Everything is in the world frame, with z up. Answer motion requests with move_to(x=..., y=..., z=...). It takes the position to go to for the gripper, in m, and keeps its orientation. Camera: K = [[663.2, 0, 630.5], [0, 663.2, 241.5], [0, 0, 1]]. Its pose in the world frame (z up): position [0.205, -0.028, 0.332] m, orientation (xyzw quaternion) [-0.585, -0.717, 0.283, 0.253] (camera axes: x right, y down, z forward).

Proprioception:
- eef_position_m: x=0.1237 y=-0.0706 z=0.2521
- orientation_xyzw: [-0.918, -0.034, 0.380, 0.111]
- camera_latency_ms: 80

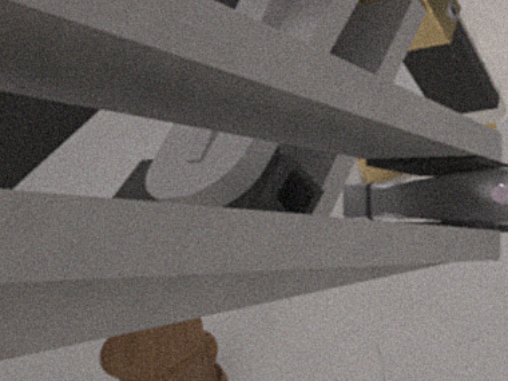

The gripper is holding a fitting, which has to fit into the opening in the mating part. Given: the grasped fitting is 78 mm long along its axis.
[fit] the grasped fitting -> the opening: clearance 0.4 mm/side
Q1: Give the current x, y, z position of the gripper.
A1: x=0.1237 y=-0.0706 z=0.2521
